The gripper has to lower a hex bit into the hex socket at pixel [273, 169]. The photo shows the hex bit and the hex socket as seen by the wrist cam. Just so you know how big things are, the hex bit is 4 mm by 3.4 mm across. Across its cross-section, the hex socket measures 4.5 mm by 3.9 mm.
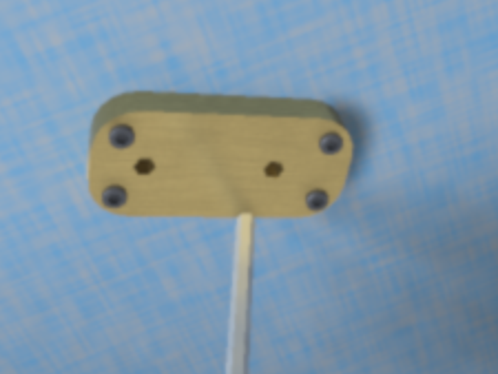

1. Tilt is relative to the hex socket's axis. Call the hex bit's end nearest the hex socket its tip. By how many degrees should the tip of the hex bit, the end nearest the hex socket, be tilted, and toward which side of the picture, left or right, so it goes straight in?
12.0° to the left

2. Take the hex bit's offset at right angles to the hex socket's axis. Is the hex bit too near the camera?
No

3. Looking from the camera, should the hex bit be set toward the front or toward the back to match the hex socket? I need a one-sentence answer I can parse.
It should be set toward the front.

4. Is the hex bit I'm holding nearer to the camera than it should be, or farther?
It's farther than it should be.

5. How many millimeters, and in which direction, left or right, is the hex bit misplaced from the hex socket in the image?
8.5 mm, left

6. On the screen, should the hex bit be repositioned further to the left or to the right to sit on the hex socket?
It should be repositioned further to the right.

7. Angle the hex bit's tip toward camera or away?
toward
